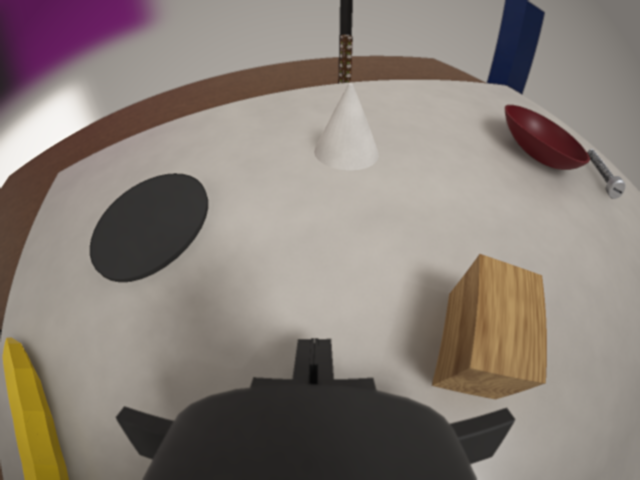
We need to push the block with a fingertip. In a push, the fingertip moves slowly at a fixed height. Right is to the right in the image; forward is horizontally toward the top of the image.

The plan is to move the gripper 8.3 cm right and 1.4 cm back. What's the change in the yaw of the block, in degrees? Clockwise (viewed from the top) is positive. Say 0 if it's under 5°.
-54
